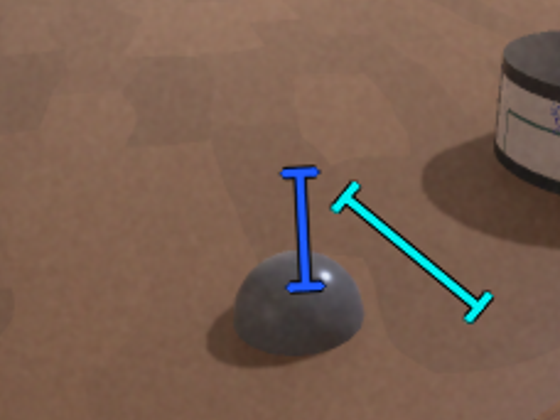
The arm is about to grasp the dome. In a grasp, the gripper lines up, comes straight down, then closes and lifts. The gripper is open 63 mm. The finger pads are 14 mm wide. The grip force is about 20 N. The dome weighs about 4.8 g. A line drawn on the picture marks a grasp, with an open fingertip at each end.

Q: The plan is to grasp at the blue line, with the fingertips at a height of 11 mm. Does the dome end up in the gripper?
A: No.
